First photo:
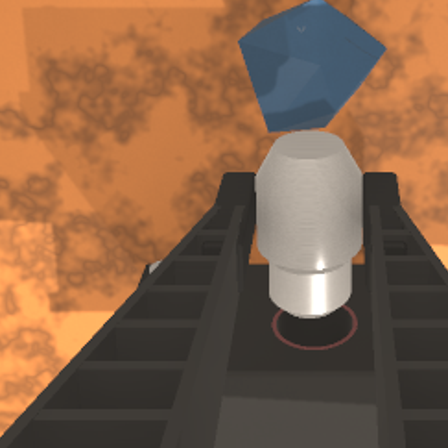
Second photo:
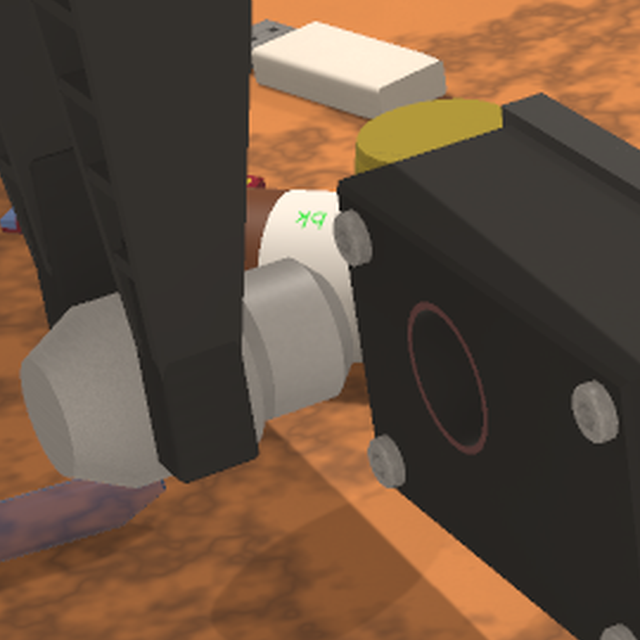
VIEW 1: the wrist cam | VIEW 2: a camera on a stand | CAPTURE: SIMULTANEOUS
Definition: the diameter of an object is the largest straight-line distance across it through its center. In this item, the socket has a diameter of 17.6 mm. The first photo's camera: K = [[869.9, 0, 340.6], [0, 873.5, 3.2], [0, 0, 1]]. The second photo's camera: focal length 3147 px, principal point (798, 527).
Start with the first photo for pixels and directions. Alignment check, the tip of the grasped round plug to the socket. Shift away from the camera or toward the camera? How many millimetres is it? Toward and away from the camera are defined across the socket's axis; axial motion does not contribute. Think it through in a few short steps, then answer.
The first photo: tip at (310, 301), socket at (314, 322)
The second photo: tip at (329, 320), socket at (447, 378)
Let g be the gap along the axis, d the offset away from the first photo's camera, and s the offset to the right in the first photo
s ≈ -0.9 mm
In the first photo it looks 4.3 mm out along the axis: 0.82 g + 0.57 d = 4.3
In the second photo it looks -11.0 mm across the axis (down is positive): 0.88 d - 0.47 s = -11.0
Solving: g = 14.3 mm, d = -13.0 mm
=> away, 13.0 mm
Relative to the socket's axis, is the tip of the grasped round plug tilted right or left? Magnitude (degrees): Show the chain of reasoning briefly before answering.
Tip at (310, 301)
30 mm back along its center line: (309, 169)
If it were straight, that would be at (309, 169)
The difference has a component of 0.0 px left
At about 4.96 px/mm, that's 0.0 / 4.96 = 0.0 mm
Its back end leans asin(0.0 / 30) = 0° that way
=> 0°
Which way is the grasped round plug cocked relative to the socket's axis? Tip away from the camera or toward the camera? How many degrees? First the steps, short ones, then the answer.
Tip at (310, 301)
30 mm back along its center line: (309, 169)
If it were straight, that would be at (309, 169)
The difference has a component of 0.0 px away from the camera
At about 2.18 px/mm, that's 0.0 / 2.18 = 0.0 mm
Its back end leans asin(0.0 / 30) = 0° that way
=> 0°
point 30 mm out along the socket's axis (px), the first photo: (313, 203)
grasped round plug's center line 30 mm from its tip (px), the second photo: (92, 402)
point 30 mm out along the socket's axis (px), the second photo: (223, 459)
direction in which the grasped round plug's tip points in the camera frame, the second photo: [0.83, -0.34, 0.45]
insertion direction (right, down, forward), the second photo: [0.83, -0.34, 0.45]
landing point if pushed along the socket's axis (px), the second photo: (435, 284)
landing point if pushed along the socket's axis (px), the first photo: (311, 359)
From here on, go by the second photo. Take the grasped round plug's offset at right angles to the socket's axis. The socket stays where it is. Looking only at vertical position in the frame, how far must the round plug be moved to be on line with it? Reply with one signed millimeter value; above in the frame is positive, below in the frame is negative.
-11.1 mm
